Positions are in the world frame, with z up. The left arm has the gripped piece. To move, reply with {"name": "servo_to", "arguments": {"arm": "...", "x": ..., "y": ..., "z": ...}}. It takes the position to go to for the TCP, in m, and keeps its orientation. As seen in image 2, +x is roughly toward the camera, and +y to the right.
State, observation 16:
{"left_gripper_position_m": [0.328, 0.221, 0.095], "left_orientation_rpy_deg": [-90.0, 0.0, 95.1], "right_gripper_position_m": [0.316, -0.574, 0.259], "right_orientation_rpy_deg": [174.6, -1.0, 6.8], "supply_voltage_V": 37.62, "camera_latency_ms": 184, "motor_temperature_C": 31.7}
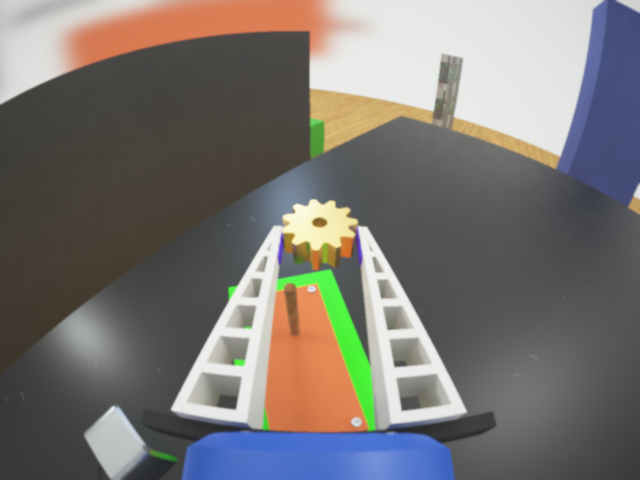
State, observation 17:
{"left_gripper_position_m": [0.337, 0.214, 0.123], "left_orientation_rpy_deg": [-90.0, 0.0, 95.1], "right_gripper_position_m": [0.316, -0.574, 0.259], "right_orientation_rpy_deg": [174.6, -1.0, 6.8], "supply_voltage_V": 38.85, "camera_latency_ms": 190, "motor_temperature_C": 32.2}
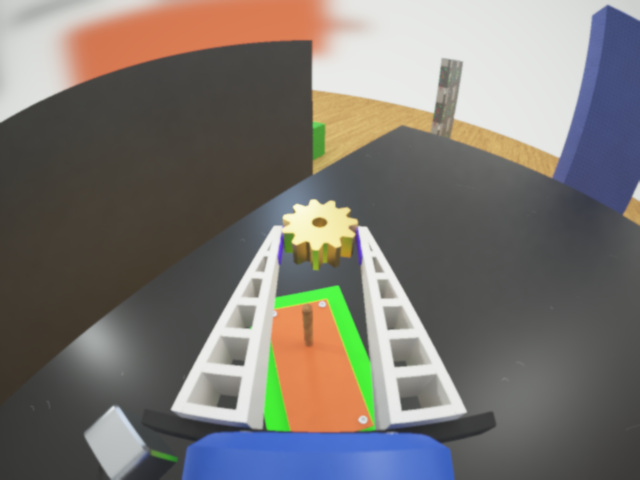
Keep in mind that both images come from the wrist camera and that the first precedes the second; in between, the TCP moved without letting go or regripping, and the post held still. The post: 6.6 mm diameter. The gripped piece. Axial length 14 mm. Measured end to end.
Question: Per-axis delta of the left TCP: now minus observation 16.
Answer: [0.009, -0.007, 0.028]
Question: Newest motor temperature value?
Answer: 32.2 C
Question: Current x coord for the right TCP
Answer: 0.316 m
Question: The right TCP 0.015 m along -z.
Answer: {"name": "servo_to", "arguments": {"arm": "right", "x": 0.316, "y": -0.574, "z": 0.244}}
